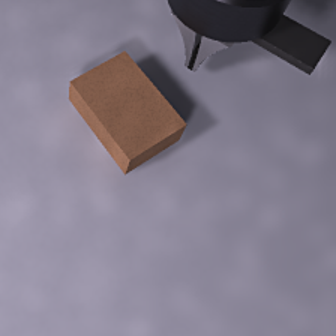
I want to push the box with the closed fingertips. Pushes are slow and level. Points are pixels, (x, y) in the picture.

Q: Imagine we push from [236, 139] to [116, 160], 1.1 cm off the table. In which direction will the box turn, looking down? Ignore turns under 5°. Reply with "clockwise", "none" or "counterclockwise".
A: clockwise
